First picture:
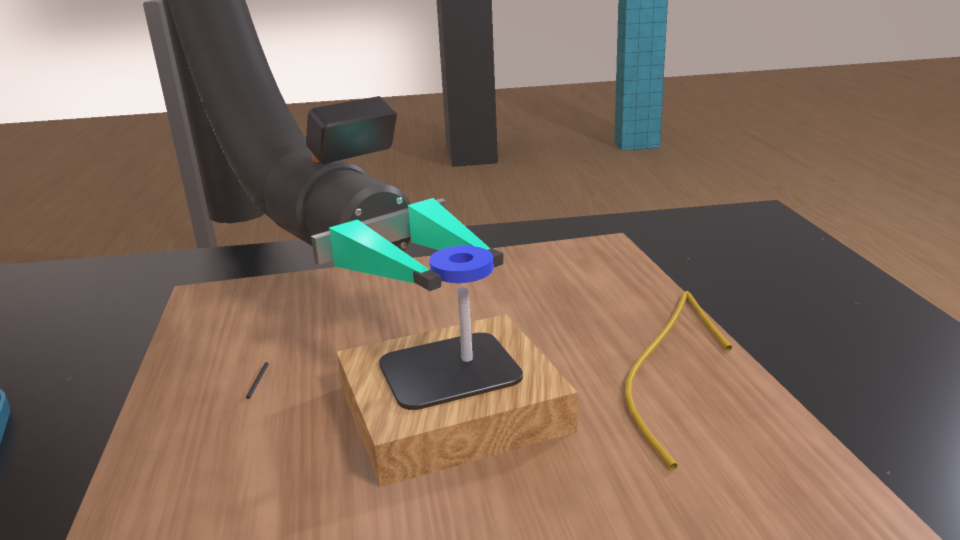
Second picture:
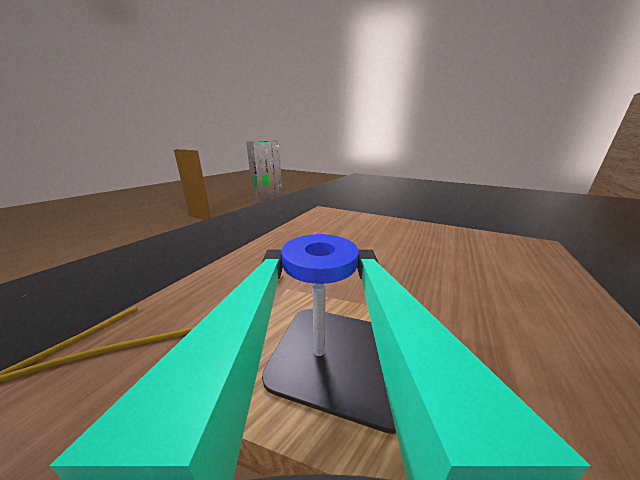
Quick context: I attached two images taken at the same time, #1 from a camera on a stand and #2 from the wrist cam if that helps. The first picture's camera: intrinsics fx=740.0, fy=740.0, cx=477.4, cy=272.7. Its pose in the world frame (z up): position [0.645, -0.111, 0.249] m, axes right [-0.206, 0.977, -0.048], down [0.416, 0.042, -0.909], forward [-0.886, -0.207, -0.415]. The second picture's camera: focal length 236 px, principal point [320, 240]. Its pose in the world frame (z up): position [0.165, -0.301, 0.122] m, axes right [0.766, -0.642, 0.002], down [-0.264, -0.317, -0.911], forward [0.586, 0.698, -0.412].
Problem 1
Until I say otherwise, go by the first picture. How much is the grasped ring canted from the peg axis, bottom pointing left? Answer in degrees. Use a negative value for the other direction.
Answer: 0
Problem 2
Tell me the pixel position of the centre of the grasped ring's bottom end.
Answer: [461, 269]
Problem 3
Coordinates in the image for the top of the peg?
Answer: [462, 289]
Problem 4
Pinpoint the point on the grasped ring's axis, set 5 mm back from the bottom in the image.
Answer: [461, 262]
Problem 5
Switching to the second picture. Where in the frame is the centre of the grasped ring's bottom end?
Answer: [319, 262]
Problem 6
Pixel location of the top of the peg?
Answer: [319, 285]
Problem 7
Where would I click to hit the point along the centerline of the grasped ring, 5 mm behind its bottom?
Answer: [320, 254]
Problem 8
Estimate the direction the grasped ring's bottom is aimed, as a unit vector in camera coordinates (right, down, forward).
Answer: [0.00, 0.91, 0.41]
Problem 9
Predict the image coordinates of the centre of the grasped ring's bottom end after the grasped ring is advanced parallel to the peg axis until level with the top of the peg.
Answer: [319, 284]
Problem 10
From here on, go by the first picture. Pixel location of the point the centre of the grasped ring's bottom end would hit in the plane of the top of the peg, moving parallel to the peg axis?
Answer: [463, 290]
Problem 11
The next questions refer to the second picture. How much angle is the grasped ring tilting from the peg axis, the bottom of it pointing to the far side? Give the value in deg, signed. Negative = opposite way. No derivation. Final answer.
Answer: 0
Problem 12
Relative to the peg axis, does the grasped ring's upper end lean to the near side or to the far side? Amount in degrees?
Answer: 0°
